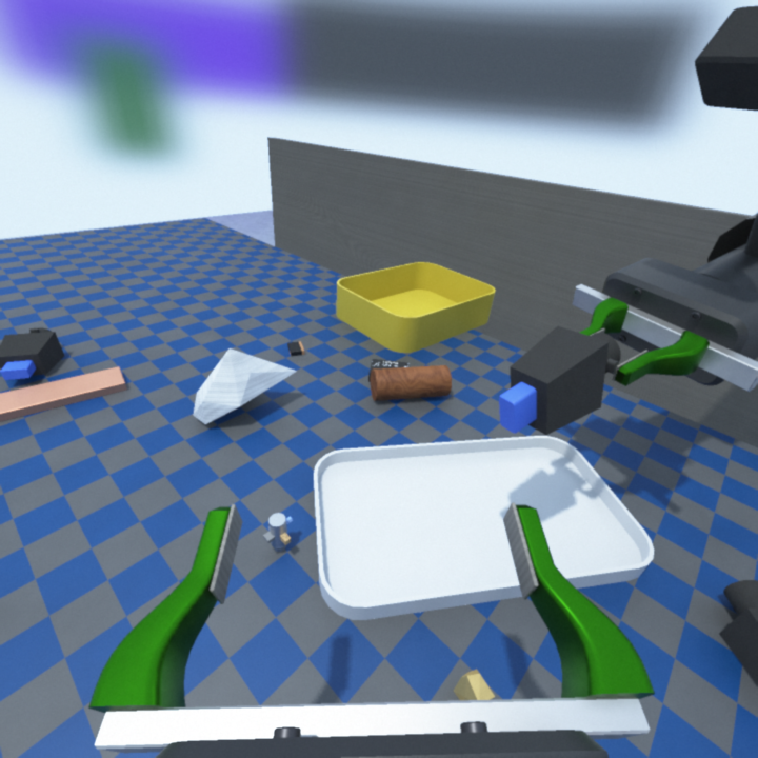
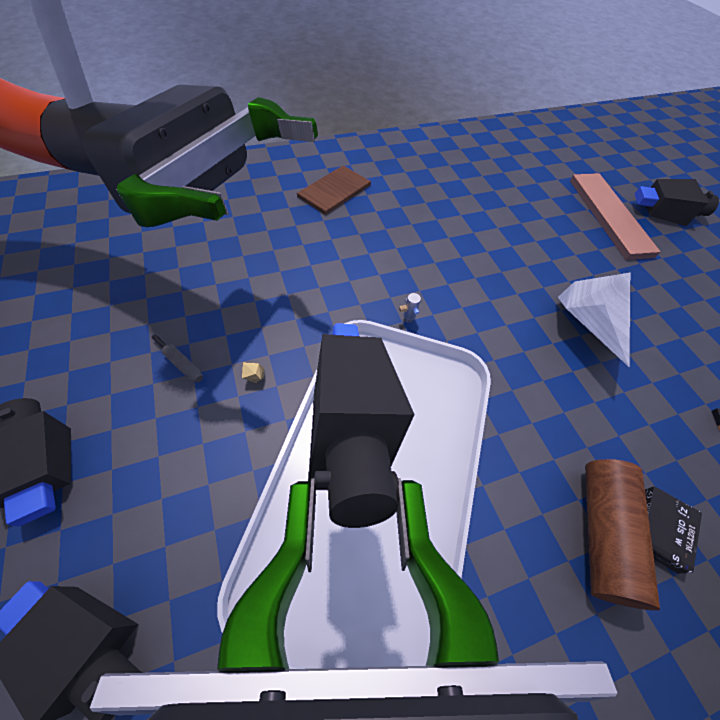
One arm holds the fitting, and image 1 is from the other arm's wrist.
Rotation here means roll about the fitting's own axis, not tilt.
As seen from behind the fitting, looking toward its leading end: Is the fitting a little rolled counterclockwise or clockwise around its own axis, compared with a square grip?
clockwise
